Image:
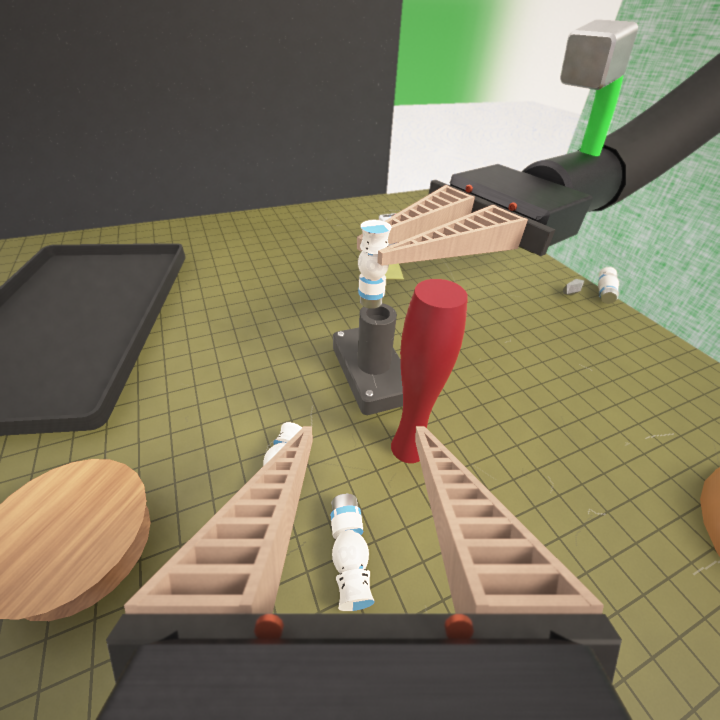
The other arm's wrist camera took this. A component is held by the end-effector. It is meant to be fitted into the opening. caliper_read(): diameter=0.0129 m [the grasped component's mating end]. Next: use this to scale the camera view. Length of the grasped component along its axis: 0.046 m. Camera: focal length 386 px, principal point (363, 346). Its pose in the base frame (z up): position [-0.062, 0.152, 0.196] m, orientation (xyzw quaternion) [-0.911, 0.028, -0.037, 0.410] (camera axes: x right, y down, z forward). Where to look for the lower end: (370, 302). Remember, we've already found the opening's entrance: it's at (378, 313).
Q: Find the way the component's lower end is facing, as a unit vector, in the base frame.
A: [0.00, 0.00, -1.00]
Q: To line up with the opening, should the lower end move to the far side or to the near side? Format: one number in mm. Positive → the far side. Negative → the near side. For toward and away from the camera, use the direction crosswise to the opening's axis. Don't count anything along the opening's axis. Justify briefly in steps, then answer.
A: Lower end at (370, 302), opening at (378, 313)
Gap along the axis ≈ 10.9 mm
Pushed straight in, it lands at (369, 317)
Its miss has a component of 5.0 px to the near side
Scale that way ≈ 0.99 px/mm
Offset = 5.0 / 0.99 = 5.1 mm
So: 5.1
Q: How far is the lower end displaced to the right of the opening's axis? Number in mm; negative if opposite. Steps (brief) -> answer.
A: Lower end at (370, 302), opening at (378, 313)
Gap along the axis ≈ 10.9 mm
Pushed straight in, it lands at (369, 317)
Its miss has a component of 8.0 px left
Scale that way ≈ 1.66 px/mm
Offset = 8.0 / 1.66 = 4.8 mm
So: -4.8
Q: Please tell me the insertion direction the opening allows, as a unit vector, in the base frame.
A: [0.00, 0.00, -1.00]
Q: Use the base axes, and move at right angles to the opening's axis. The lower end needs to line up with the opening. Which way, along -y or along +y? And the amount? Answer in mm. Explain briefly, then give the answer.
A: Move right ≈ 4.8 mm, along [0.99, -0.15, 0.00]
Move to the far side ≈ 5.0 mm, along [0.15, 0.99, 0.00]
y: 4.8 × -0.15 + 5.0 × 0.99 = 4.2 mm
So: 4.2 mm +y
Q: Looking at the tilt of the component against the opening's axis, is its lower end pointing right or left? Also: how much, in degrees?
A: 0°
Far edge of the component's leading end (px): (371, 296)
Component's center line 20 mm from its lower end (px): (372, 272)
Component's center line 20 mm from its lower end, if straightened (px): (372, 272)
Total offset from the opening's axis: 6.9 mm
